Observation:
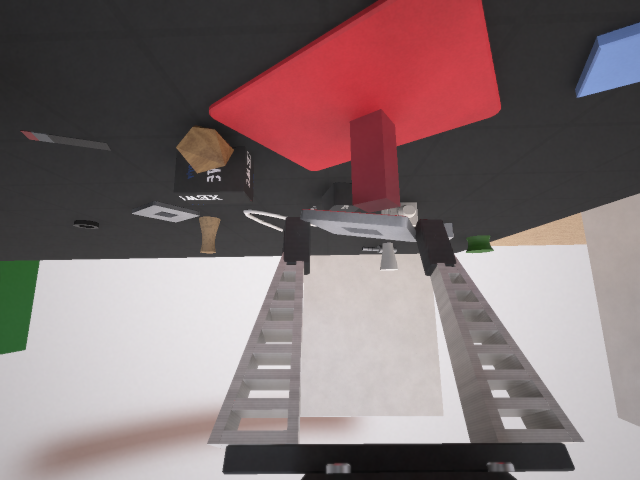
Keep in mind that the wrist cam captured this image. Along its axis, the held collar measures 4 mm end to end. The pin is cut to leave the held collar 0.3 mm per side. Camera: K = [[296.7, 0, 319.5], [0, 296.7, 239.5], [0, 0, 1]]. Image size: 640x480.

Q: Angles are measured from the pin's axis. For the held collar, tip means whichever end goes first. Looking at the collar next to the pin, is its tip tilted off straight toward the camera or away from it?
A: Its tip is tilted off toward the camera.
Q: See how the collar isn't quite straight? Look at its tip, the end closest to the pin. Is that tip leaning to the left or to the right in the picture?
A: Right
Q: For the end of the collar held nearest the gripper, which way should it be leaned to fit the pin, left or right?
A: right
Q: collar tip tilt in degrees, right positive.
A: 10.1
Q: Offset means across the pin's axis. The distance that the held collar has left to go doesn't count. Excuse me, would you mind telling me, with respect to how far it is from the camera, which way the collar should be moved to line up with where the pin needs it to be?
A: Nearer the camera
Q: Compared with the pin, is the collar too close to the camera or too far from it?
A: Too far
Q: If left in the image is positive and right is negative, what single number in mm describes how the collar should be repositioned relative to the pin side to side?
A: -5.9 mm
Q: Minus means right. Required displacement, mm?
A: -5.9 mm
